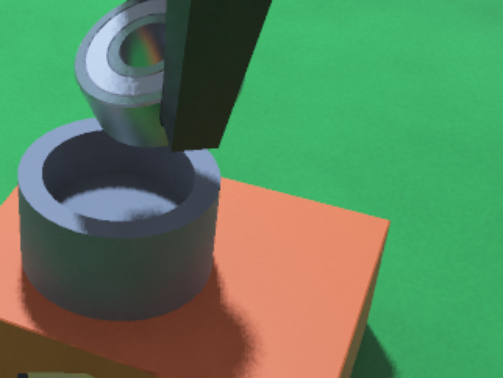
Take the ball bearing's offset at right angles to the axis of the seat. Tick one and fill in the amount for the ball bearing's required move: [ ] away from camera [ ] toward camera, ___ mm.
Toward camera, 1 mm
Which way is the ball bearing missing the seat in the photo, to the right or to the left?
It's missing it to the right.
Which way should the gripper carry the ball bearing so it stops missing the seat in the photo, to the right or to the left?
It should carry it to the left.
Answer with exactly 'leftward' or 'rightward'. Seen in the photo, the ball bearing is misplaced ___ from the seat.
rightward
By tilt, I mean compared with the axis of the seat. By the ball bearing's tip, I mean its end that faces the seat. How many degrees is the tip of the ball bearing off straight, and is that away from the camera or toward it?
15°, away from the camera
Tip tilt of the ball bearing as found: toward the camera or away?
As found, the tip is tilted 15° away from the camera.
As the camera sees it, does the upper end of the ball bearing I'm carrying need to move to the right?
Yes
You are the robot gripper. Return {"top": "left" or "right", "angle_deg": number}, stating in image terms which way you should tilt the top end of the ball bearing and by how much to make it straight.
{"top": "right", "angle_deg": 20}
